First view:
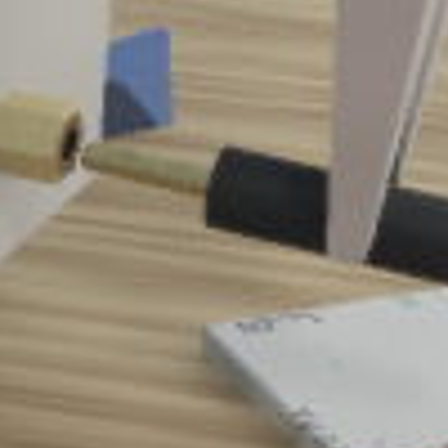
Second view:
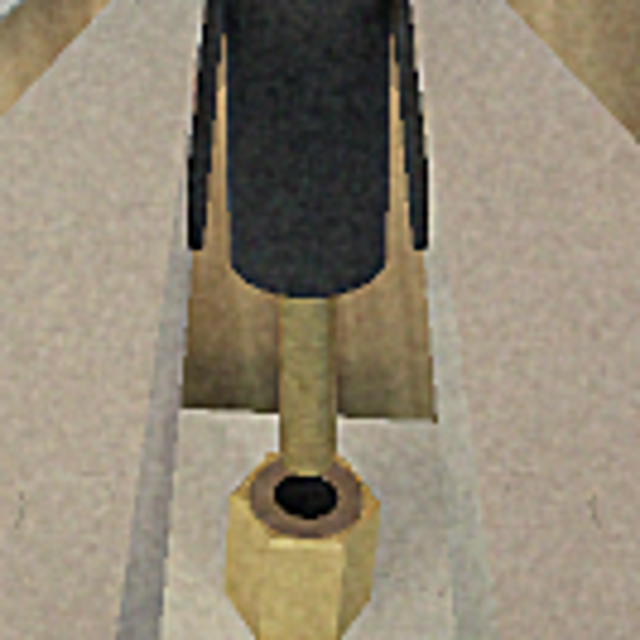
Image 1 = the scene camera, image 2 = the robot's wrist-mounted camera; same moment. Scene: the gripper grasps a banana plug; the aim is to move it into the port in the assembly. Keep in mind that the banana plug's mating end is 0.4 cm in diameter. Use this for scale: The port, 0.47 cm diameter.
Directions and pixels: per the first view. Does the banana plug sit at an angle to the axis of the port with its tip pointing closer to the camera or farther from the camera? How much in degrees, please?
5.3° closer
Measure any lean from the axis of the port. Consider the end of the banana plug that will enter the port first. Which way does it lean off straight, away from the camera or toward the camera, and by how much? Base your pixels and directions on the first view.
Toward the camera, 5.3°
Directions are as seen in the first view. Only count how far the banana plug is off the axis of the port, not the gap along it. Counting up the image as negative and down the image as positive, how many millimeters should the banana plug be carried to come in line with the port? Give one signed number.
-1 mm
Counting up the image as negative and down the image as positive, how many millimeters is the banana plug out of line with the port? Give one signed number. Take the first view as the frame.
+1 mm
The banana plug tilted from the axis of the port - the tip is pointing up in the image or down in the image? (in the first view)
Up
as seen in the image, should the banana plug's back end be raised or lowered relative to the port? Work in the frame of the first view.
it should be raised.
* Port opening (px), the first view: [70, 144]
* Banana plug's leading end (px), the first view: [84, 154]
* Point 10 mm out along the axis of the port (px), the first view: [141, 158]
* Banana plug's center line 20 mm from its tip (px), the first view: [230, 189]
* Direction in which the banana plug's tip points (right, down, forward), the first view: [-0.97, -0.21, 0.11]
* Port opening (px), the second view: [305, 496]
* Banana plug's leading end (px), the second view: [307, 464]
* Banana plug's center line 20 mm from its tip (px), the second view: [307, 228]
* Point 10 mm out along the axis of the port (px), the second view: [315, 389]
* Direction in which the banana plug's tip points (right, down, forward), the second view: [0.00, 0.91, 0.40]
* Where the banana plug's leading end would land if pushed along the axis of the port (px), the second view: [306, 486]
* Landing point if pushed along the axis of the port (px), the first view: [69, 151]
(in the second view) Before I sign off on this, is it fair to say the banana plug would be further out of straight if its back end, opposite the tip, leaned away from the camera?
Yes
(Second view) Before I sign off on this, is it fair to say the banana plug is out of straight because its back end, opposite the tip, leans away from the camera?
Yes
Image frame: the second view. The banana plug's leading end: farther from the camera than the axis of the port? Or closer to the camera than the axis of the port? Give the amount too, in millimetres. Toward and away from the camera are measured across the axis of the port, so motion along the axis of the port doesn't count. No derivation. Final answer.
1 mm farther
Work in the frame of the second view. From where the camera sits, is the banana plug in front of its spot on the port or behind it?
behind
